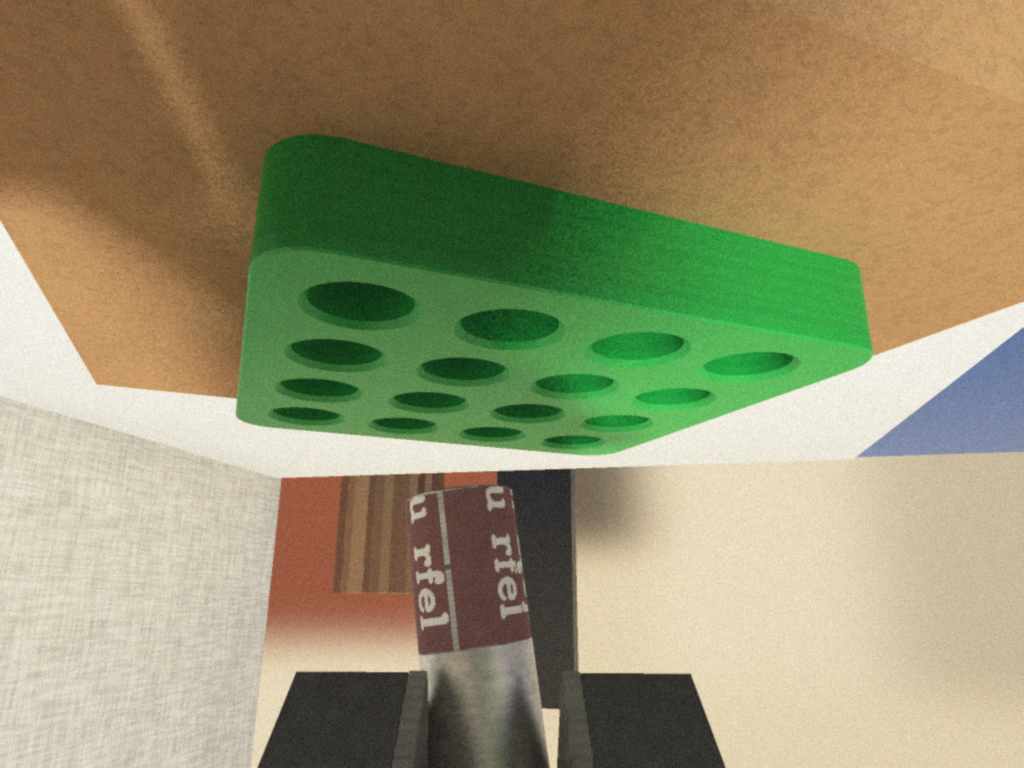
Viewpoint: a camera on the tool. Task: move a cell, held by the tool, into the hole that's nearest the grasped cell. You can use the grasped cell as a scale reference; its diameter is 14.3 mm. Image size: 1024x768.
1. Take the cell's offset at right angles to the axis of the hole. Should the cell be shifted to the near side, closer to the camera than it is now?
No
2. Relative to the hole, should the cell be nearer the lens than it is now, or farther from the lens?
Farther
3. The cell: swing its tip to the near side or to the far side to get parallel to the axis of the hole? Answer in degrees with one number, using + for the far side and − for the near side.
-1
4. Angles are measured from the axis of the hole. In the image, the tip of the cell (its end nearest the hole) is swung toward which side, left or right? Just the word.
left
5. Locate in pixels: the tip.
[458, 494]
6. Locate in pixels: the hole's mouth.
[509, 331]
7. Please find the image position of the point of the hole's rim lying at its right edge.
[559, 332]
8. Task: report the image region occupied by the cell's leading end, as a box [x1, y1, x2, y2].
[404, 483, 511, 505]
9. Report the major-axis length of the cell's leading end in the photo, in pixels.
107 px
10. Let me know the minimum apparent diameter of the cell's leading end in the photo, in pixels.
17 px
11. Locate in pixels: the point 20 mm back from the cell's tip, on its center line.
[476, 653]
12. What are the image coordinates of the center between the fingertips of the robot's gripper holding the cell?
[493, 741]
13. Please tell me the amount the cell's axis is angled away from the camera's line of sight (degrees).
81 degrees
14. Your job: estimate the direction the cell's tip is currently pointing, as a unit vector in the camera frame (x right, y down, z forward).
[-0.14, -0.94, 0.30]
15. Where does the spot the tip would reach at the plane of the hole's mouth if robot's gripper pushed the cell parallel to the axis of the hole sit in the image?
[463, 321]
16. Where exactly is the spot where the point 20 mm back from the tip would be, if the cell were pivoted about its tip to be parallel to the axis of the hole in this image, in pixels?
[453, 655]
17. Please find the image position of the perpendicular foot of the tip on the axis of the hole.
[508, 498]
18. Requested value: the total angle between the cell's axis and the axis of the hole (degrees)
8 degrees
